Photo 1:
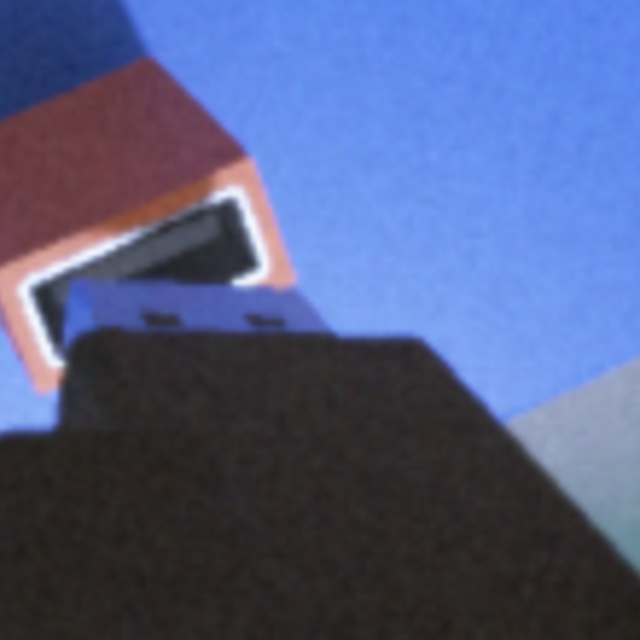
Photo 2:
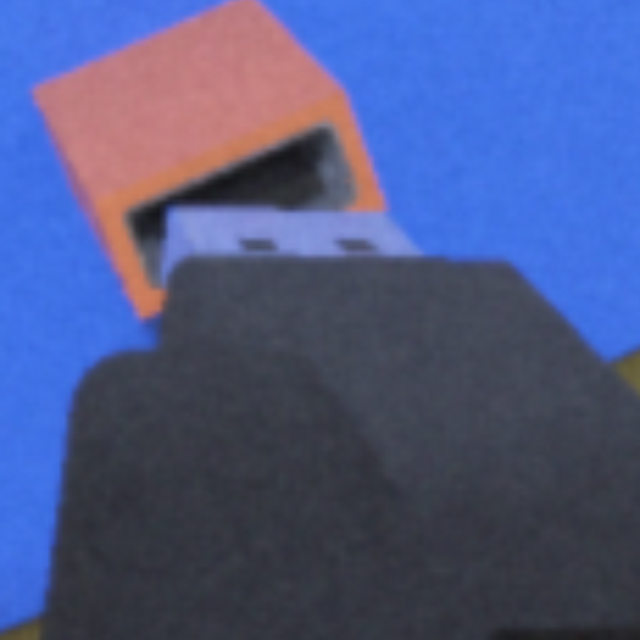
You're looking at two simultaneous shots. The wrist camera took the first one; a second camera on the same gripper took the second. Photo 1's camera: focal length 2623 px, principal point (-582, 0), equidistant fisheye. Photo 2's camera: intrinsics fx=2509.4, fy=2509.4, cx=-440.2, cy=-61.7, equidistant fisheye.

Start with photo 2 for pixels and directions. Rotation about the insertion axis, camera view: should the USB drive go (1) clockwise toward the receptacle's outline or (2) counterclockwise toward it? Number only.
2
